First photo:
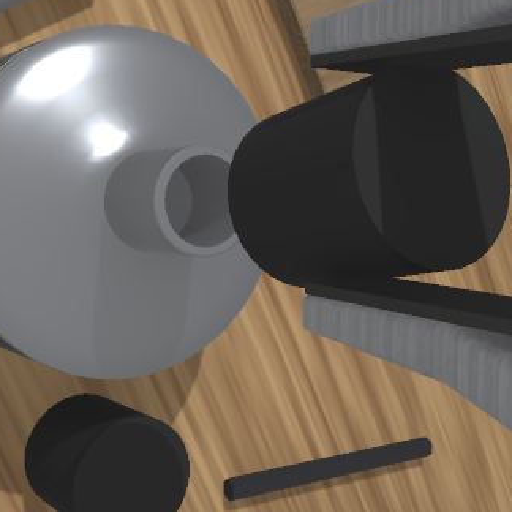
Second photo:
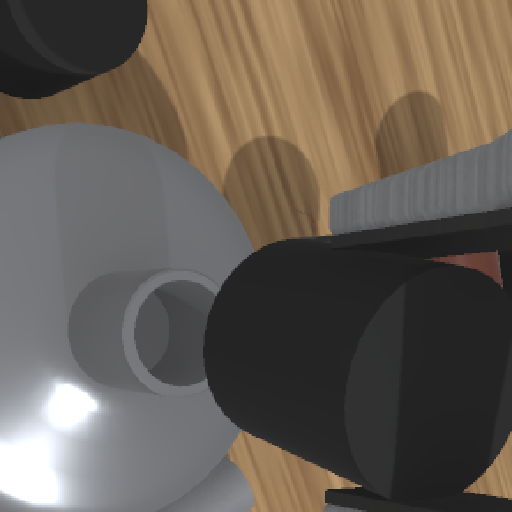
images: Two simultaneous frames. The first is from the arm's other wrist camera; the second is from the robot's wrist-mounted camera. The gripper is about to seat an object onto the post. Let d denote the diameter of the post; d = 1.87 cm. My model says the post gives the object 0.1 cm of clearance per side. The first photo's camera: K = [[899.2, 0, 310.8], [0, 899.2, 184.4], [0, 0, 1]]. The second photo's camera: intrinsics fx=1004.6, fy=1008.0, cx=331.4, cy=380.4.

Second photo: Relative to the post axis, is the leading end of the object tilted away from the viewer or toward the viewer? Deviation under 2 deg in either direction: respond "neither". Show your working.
Leading end at [290, 340]
20 mm back along its center line: [396, 373]
If it were straight, that would be at [397, 346]
The difference has a component of 1.8 px away from the viewer
At about 7.12 px/mm, that's 1.8 / 7.12 = 0.3 mm
Its back end leans asin(0.3 / 20) = 1° that way, so its leading end points toward the viewer
So: neither

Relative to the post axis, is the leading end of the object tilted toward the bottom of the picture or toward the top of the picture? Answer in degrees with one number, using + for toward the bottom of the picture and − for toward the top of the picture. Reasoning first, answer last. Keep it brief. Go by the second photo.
Leading end at [290, 340]
20 mm back along its center line: [396, 373]
If it were straight, that would be at [397, 346]
The difference has a component of 27.4 px toward the bottom of the picture
At about 9.41 px/mm, that's 27.4 / 9.41 = 2.9 mm
Its back end leans asin(2.9 / 20) = 8° that way, so its leading end points toward the top of the picture
So: -8

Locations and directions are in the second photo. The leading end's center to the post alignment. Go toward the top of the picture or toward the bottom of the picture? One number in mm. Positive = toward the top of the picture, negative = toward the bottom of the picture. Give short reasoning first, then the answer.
Leading end at [290, 340], post at [183, 333]
Gap along the axis ≈ 27.1 mm
Pushed straight on, it lands at [183, 334]
Its miss has a component of 0.9 px toward the bottom of the picture
Scale that way ≈ 6.98 px/mm
Offset = 0.9 / 6.98 = 0.1 mm
So: 0.1
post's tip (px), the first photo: [206, 200]
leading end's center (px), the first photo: [302, 199]
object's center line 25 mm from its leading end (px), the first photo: [424, 167]
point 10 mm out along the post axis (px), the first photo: [238, 200]
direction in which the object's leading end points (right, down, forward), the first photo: [-0.58, 0.16, 0.80]
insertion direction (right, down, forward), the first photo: [-0.60, 0.02, 0.80]
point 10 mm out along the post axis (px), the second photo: [218, 335]
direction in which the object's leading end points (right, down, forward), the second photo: [-0.60, -0.21, 0.78]
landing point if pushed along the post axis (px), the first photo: [205, 199]
